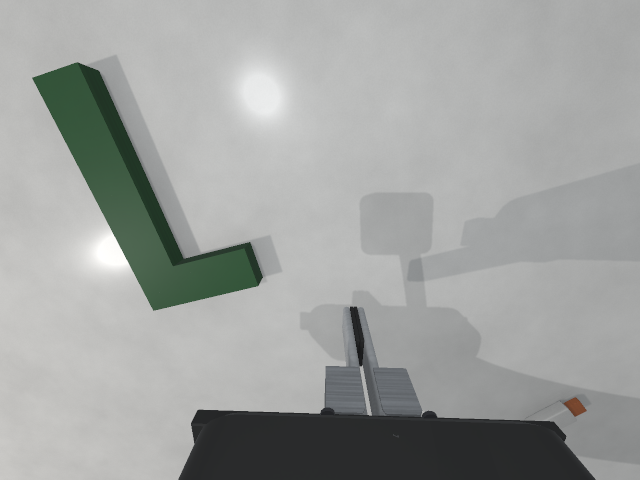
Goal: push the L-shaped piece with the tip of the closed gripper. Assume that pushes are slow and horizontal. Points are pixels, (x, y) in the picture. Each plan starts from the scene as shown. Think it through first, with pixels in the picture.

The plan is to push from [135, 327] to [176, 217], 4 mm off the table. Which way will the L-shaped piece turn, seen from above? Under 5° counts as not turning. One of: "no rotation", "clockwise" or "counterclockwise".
Center of mass: [153, 221]
Looking along the push, its line passes 12 mm right of the center of mass.
Pushing on the right turns it counterclockwise.
Answer: counterclockwise

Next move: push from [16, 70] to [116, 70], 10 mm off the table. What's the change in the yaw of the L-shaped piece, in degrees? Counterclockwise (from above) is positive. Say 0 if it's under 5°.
Center of mass: [153, 221]
Looking along the push, its line passes 92 mm left of the center of mass.
Pushing on the left turns it clockwise.
Answer: -23

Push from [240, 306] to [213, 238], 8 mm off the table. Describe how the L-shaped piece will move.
Center of mass: [153, 221]
Looking along the push, its line passes 36 mm right of the center of mass.
Pushing on the right turns it counterclockwise.
Answer: It slides, and turns counterclockwise by about 15° (seen from above).

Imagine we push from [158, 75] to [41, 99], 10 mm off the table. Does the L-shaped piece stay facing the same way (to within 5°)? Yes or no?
Center of mass: [153, 221]
Looking along the push, its line passes 84 mm right of the center of mass.
Pushing on the right turns it counterclockwise.
Answer: No

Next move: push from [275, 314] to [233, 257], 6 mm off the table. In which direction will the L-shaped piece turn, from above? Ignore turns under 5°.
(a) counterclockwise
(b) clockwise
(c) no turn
Center of mass: [153, 221]
Looking along the push, its line passes 32 mm right of the center of mass.
Pushing on the right turns it counterclockwise.
Answer: a

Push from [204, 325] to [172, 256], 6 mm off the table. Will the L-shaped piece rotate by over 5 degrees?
Center of mass: [153, 221]
The line of the push goes through the center of mass.
That leaves almost no lever to turn it.
Answer: No.

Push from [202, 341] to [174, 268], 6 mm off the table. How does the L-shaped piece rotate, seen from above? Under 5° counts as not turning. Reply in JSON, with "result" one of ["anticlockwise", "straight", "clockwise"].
Center of mass: [153, 221]
Looking along the push, its line passes 1 mm right of the center of mass.
That leaves almost no lever to turn it.
Answer: {"result": "straight"}

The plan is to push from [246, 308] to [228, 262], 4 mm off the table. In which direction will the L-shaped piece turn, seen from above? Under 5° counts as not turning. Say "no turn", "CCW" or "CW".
Center of mass: [153, 221]
Looking along the push, its line passes 39 mm right of the center of mass.
Pushing on the right turns it counterclockwise.
Answer: CCW
